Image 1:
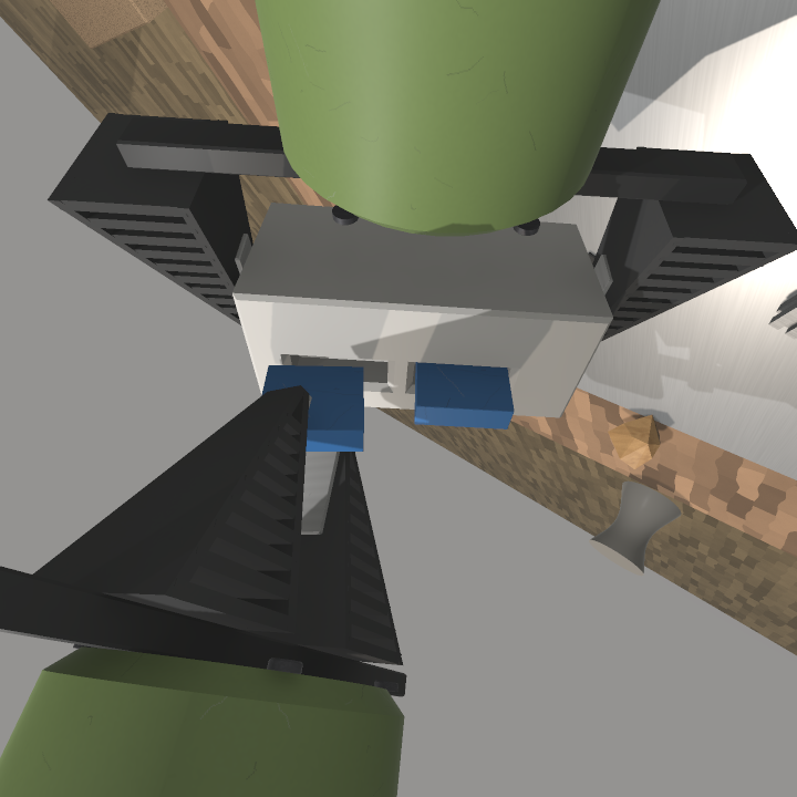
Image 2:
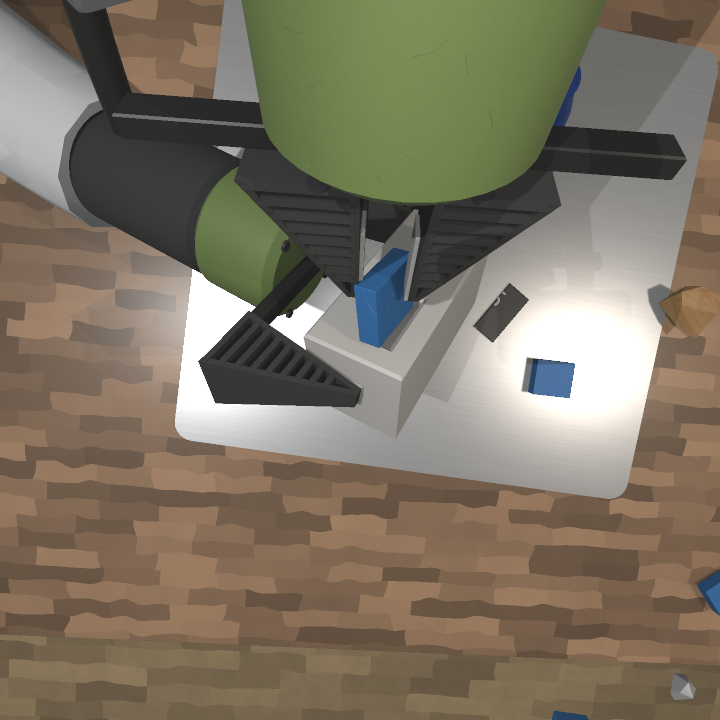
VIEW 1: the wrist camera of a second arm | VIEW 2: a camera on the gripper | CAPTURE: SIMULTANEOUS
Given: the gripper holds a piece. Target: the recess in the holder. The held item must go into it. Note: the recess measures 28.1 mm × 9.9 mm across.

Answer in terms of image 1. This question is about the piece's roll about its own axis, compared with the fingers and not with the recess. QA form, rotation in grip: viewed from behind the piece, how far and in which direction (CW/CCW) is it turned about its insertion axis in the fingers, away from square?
29° CW
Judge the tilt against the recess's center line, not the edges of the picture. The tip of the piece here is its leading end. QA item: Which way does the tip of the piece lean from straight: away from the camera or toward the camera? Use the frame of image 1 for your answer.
The tip leans 7° away from the camera.
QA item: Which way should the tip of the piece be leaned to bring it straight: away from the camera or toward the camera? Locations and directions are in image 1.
The tip should be leaned 7° toward the camera.
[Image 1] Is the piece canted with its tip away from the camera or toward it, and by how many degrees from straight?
Tip away from the camera, 7°
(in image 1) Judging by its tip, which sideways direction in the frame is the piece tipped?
Left
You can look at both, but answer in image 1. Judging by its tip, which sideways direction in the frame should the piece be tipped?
Right
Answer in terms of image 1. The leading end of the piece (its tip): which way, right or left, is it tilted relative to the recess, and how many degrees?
Left, 4°
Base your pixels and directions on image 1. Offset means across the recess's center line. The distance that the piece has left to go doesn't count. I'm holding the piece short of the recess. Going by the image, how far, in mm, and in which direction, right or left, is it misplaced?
6 mm, left
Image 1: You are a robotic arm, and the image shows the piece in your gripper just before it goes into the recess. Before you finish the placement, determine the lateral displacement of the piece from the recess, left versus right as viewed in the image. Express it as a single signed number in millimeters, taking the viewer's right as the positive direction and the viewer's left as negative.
-6 mm
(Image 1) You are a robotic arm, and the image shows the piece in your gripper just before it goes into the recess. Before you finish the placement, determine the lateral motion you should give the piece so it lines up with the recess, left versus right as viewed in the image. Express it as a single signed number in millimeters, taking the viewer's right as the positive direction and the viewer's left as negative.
+6 mm
